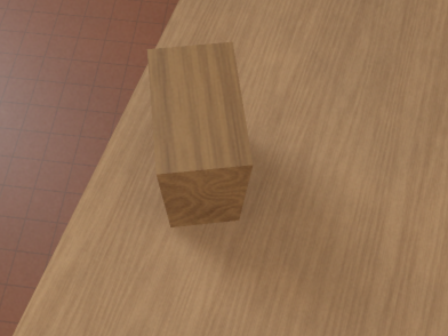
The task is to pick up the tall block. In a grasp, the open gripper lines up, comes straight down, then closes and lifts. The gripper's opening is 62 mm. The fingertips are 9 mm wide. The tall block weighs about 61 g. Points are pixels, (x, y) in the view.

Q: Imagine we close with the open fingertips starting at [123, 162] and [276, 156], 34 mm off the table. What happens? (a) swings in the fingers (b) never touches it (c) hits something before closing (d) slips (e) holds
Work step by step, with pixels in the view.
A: Way in: clear.
The fingers overlap it by 27 mm from their tips.
Width at the pads: 32 mm
Once gripped, the pads press on it head-on.
Weight: about 61 g
Center of mass: [198, 144], 9 mm horizontally from the middle of where it's gripped
The pads can hold that.
Answer: e
